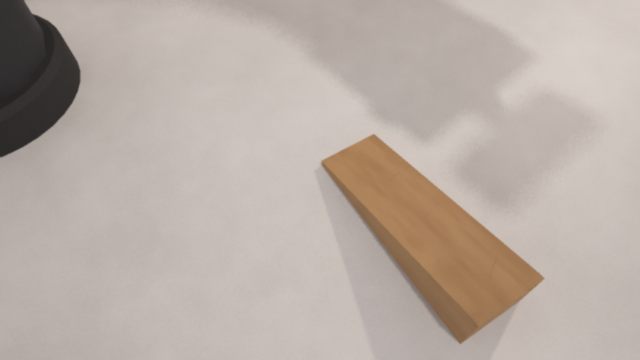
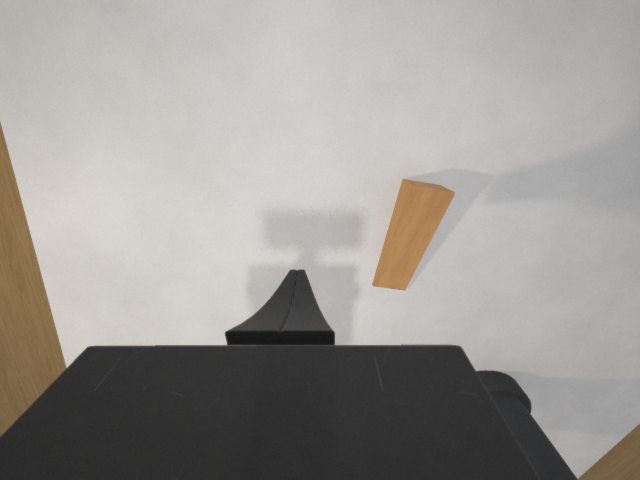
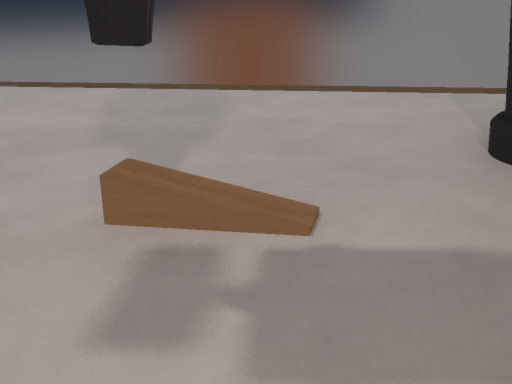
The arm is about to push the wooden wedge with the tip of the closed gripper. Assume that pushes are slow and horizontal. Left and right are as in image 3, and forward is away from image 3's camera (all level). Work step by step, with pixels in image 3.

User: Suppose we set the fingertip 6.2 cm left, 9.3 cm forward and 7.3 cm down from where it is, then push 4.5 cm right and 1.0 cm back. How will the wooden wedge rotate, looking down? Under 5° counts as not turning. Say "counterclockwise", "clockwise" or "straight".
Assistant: Center of mass: (187, 200)
Path: (39, 190) to (131, 194)
The line of the push goes through the center of mass.
That leaves almost no lever to turn it.
Answer: straight
